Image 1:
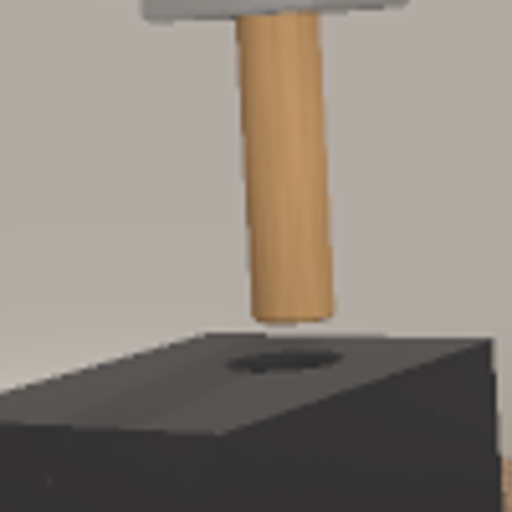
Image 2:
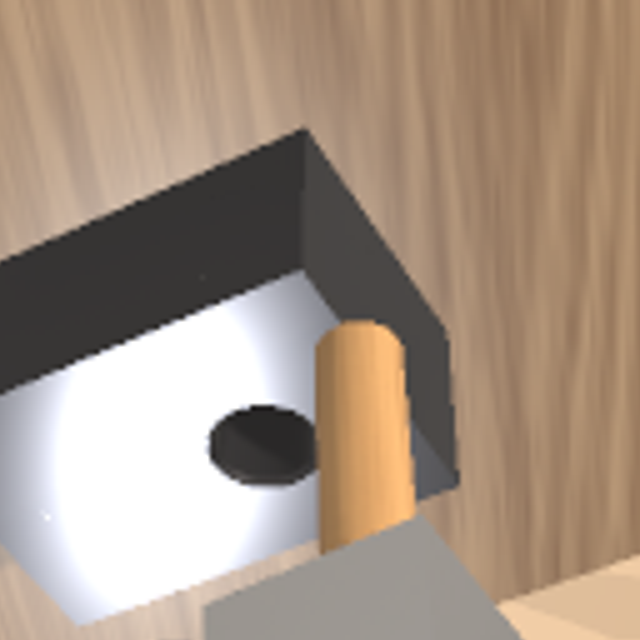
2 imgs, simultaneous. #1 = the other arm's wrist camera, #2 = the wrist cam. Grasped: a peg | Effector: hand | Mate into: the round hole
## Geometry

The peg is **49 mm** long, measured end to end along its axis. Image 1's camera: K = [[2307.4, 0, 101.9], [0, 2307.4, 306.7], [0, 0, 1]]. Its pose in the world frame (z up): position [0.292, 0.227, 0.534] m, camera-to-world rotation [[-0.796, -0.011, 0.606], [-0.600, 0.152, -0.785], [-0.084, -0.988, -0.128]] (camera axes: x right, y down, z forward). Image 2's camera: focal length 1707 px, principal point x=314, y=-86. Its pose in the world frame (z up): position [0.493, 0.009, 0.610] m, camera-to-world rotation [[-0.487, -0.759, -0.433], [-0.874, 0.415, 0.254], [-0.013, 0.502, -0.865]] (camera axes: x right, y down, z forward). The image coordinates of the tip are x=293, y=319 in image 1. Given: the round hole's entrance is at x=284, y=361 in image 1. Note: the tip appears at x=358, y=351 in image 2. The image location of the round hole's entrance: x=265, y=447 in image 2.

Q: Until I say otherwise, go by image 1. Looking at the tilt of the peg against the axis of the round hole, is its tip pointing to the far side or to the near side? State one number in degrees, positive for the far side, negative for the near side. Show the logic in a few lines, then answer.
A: If it were straight, the peg would be seen about 82° from end-on
It's seen about 83° from end-on
Its back end leans 83 - 82 = 1° to the far side, so its tip points to the near side
Final answer: -1
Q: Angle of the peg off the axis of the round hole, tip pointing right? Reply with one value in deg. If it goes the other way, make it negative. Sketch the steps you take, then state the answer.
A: Tip at x=293, y=319
20 mm back along its center line: x=281, y=93
If it were straight, that would be at x=276, y=93
The difference has a component of 4.6 px right
At about 11.47 px/mm, that's 4.6 / 11.47 = 0.4 mm
Its back end leans asin(0.4 / 20) = 1° that way, so its tip points left
Final answer: -1
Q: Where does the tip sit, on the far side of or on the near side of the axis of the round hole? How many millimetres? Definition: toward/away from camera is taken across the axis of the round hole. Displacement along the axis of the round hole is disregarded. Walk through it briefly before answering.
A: Image 1: tip at x=293, y=319, round hole at x=284, y=361
Image 2: tip at x=358, y=351, round hole at x=265, y=447
Let g be the gap along the axis, d the offset away from image 1's camera, and s the offset to the right in image 1
s ≈ 1.1 mm
In image 1 it looks 3.6 mm out along the axis: 0.99 g + 0.16 d = 3.6
In image 2 it looks -8.0 mm out along the axis: 0.74 g - 0.61 d + 0.29 s = -8.0
Solving: g = 1.2 mm, d = 15.1 mm
Final answer: Far side, 15.1 mm
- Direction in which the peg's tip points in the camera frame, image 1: [0.06, 0.99, 0.10]
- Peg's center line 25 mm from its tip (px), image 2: x=371, y=603
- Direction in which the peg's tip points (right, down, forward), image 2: [-0.02, -0.49, 0.87]
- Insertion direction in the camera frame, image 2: [0.01, -0.50, 0.86]
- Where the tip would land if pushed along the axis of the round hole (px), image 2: x=358, y=340
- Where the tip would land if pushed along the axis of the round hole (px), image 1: x=294, y=333
